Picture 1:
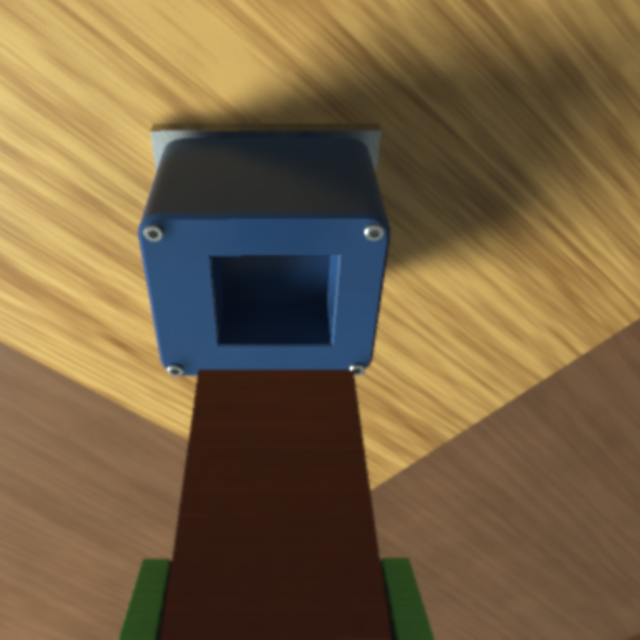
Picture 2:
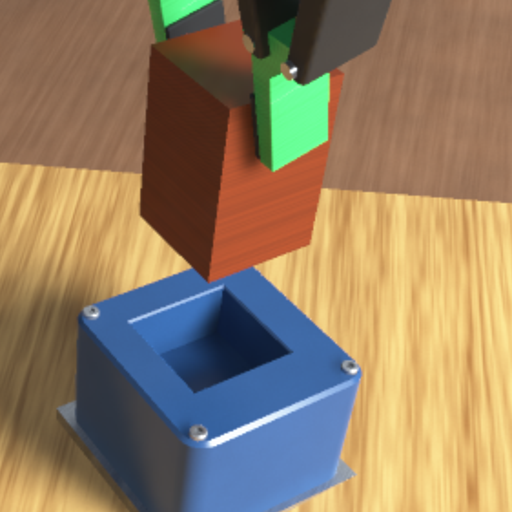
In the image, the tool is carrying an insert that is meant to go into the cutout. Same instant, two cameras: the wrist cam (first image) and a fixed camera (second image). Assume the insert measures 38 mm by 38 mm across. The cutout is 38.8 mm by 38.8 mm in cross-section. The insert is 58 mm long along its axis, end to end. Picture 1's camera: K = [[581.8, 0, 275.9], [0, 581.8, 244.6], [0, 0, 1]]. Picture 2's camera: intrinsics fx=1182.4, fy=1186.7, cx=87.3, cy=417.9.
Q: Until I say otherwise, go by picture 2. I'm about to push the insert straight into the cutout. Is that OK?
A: Yes. It's lined up and straight, so push it straight in.
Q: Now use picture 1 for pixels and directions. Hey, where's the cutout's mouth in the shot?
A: (275, 303)
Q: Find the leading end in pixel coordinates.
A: (276, 417)
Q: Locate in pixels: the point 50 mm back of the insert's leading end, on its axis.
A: (276, 632)
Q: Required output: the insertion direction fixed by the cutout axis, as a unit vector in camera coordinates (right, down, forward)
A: [0.00, -0.60, 0.80]
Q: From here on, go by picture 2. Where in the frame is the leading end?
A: (223, 229)
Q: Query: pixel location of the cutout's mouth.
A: (209, 336)
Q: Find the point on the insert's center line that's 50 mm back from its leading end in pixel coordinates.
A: (242, 84)
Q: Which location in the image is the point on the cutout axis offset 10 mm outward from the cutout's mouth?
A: (212, 313)
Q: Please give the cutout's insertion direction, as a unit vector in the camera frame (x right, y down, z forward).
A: [-0.03, 0.70, 0.72]
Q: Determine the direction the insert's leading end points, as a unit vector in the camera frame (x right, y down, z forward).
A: [-0.03, 0.69, 0.72]
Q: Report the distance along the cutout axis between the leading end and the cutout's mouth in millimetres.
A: 44.0 mm
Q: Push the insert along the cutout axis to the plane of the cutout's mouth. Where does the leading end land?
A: (209, 336)
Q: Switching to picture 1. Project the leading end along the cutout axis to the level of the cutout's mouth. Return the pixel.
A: (275, 303)
